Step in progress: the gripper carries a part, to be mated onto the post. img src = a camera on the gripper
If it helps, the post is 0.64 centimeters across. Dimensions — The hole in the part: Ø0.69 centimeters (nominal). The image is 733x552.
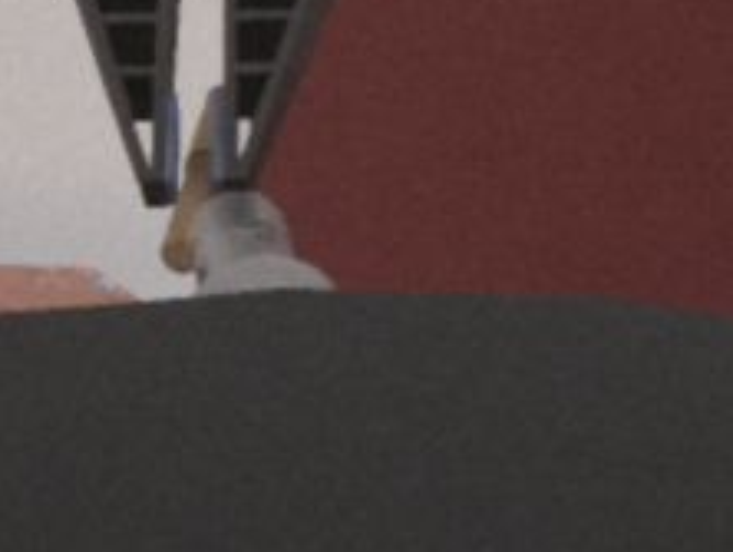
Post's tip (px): [182, 254]
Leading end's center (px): [238, 238]
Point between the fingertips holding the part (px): [288, 408]
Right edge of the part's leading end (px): [287, 246]
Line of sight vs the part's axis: 13.1 degrees
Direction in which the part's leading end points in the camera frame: [-0.14, 0.00, 0.99]
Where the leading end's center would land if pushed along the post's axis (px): [242, 198]

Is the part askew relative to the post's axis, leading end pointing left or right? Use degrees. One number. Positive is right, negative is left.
-4.3

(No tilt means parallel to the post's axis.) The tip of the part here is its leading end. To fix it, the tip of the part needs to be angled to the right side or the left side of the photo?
It needs to be angled to the right side.

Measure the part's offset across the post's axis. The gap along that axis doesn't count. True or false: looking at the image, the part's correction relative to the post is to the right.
False

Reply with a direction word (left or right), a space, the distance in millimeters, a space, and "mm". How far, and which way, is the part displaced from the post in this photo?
right 7.0 mm

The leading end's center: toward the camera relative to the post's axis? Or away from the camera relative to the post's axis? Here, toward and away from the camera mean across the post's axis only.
Toward

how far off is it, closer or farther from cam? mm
closer, 9.8 mm

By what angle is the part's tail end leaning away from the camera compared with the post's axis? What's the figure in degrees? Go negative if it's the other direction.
-3.5
